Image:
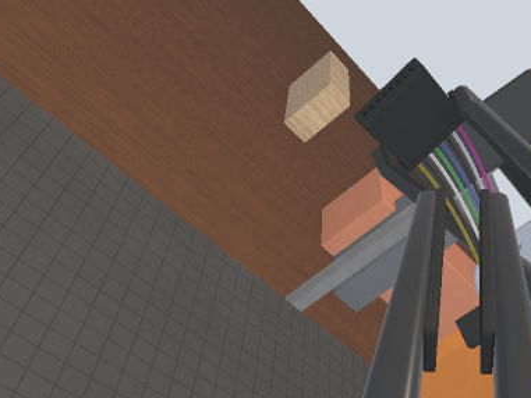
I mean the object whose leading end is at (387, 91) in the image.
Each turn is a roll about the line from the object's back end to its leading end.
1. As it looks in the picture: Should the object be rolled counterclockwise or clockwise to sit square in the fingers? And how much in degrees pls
clockwise, 11 degrees
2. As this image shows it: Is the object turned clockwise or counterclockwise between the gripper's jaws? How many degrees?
counterclockwise, 11 degrees
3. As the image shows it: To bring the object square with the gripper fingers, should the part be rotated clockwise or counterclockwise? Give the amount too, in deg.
clockwise, 11 degrees
